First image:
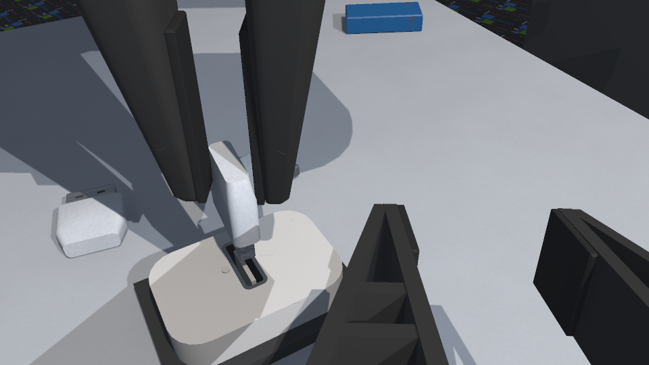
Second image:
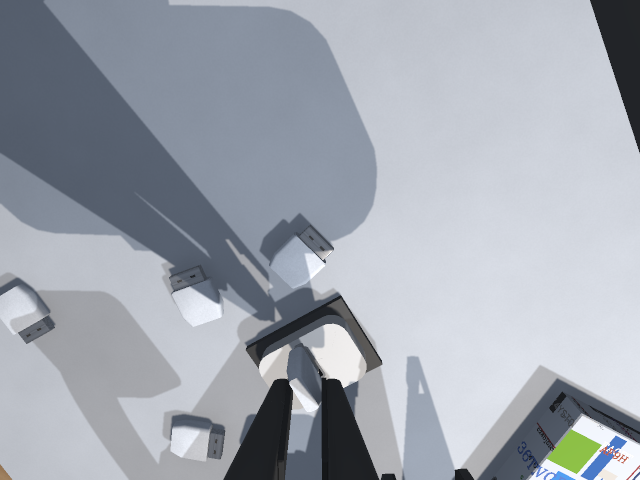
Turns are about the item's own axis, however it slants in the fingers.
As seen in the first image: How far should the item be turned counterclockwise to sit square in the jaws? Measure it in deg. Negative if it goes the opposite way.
-28
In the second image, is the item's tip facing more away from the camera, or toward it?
away
